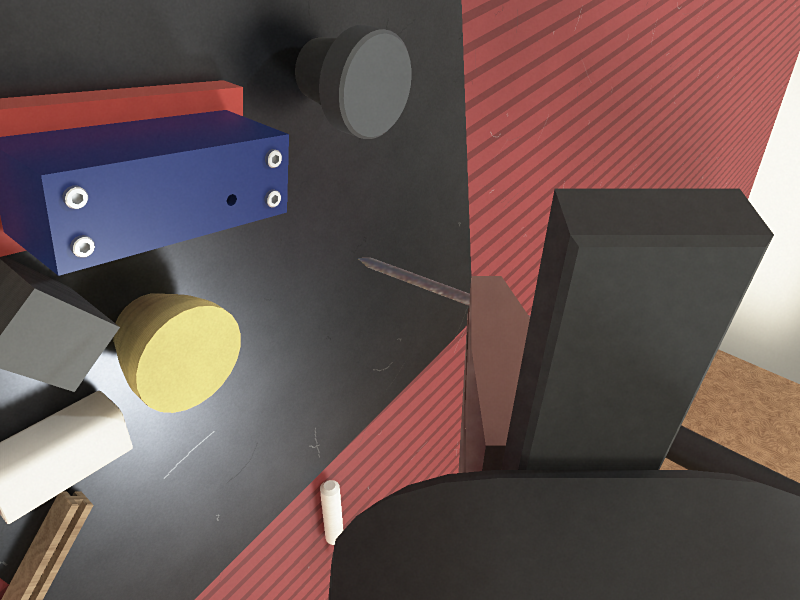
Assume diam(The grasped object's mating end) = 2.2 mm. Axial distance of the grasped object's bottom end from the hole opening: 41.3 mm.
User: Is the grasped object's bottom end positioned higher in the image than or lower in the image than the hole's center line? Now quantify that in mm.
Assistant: Higher, 1.1 mm

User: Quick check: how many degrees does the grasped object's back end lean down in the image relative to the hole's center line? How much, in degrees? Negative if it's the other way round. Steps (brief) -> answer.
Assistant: Tip at (358, 258)
20 mm back along its center line: (428, 284)
If it were straight, that would be at (429, 294)
The difference has a component of 8.1 px up in the image
At about 4.99 px/mm, that's 8.1 / 4.99 = 1.6 mm
Its back end leans asin(1.6 / 20) = 5° that way, so its tip points down in the image
=> -5

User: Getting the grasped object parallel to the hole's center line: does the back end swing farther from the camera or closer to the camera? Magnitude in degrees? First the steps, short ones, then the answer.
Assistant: Tip at (358, 258)
20 mm back along its center line: (428, 284)
If it were straight, that would be at (429, 294)
The difference has a component of 4.6 px closer to the camera
At about 2.47 px/mm, that's 4.6 / 2.47 = 1.9 mm
Its back end leans asin(1.9 / 20) = 5° that way, so its tip points farther from the camera
=> Farther, 5°

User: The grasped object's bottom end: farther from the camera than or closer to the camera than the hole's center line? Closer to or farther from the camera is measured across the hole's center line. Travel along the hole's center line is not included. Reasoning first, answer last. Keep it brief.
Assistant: Tip at (358, 258), hole at (231, 200)
Gap along the axis ≈ 41.3 mm
Pushed straight in, it lands at (240, 199)
Its miss has a component of 7.7 px farther from the camera
Scale that way ≈ 3.12 px/mm
Offset = 7.7 / 3.12 = 2.5 mm
=> Farther
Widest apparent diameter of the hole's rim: 12 px
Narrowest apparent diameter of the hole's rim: 10 px
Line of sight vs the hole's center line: 41°
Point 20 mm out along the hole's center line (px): (284, 226)
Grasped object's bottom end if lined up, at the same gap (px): (350, 260)
